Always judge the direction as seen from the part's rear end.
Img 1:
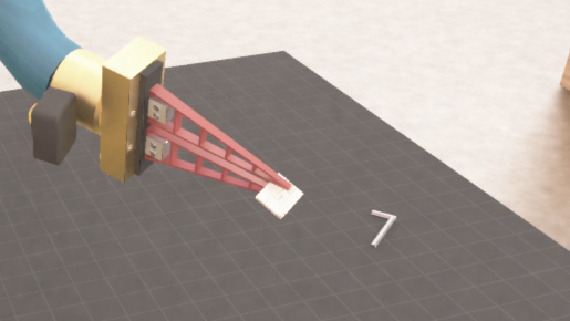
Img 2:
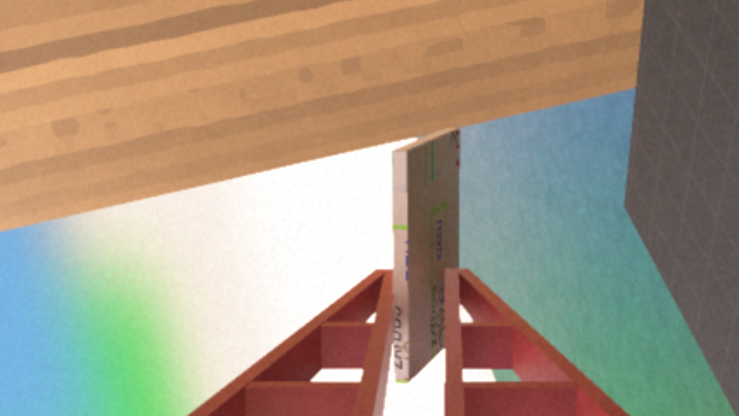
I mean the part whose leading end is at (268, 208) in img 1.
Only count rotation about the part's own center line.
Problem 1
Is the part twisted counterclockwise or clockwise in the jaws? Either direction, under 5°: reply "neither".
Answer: Counterclockwise
